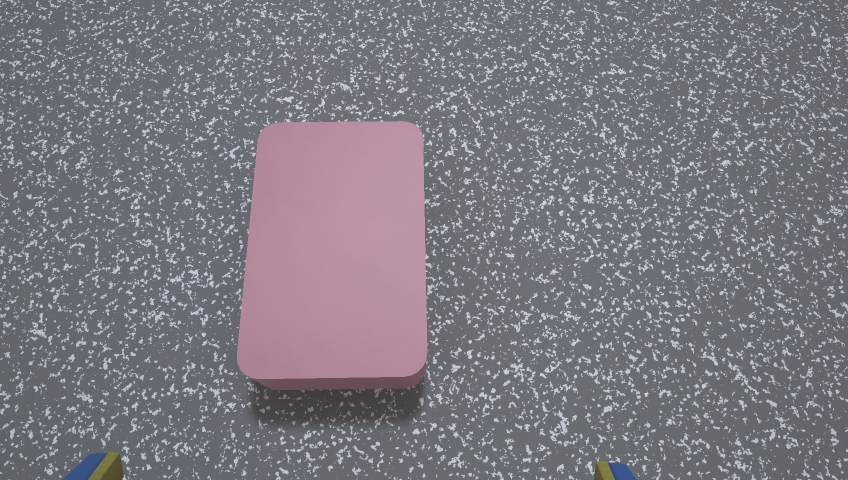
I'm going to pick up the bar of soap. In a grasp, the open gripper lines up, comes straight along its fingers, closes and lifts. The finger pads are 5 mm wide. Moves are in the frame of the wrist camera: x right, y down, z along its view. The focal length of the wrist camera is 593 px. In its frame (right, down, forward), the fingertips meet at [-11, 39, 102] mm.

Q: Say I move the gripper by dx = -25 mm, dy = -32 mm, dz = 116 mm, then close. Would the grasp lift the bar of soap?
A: Yes.
